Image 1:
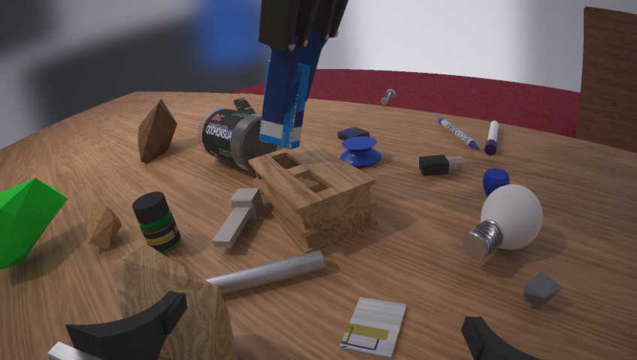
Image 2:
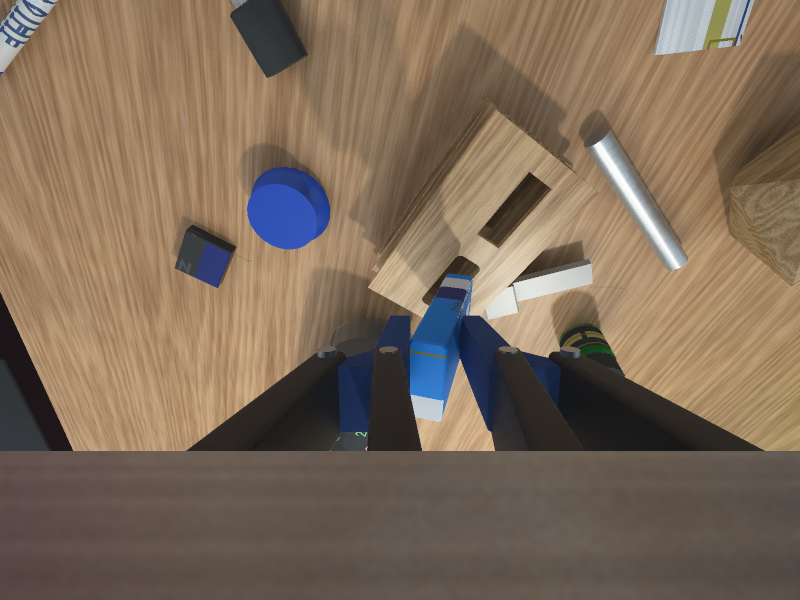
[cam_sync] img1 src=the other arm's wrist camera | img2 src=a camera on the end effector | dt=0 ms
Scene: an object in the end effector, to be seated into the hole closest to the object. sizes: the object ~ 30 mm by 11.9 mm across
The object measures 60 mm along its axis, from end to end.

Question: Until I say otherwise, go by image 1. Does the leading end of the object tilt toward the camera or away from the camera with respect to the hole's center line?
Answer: Toward

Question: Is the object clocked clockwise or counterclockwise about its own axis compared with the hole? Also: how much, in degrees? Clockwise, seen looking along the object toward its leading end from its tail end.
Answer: 34 deg counterclockwise

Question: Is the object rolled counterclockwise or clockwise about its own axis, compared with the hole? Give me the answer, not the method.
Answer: Counterclockwise

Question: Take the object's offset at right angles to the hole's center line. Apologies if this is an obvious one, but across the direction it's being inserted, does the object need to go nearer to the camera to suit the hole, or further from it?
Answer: further

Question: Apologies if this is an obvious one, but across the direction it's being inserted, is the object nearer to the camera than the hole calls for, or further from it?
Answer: nearer

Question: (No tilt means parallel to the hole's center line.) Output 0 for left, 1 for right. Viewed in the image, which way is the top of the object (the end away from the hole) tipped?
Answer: 1

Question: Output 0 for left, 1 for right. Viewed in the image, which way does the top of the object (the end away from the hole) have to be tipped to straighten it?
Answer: 0
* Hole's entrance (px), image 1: (285, 160)
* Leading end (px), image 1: (278, 143)
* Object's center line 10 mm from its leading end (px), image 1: (280, 130)
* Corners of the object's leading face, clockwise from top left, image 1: (259, 140), (267, 138), (299, 147), (291, 149)
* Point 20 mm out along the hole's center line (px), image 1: (281, 135)
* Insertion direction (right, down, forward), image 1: [0.13, 0.88, 0.45]
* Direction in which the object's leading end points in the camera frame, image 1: [-0.14, 0.93, 0.34]
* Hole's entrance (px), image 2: (450, 284)
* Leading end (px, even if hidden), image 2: (457, 305)
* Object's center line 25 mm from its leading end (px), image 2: (446, 331)
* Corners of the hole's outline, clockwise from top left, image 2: (459, 253), (482, 268), (442, 313), (419, 300)
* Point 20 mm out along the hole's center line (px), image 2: (452, 309)
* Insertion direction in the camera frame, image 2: [0.03, -0.59, 0.81]
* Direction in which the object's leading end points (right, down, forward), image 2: [0.27, -0.41, 0.87]
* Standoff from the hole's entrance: 14.5 mm
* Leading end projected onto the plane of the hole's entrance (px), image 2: (455, 287)
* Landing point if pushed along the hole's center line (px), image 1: (282, 161)

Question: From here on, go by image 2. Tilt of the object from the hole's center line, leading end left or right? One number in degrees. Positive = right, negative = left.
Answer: +12

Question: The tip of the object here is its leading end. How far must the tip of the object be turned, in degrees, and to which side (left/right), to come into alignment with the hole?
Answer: 12 degrees, left
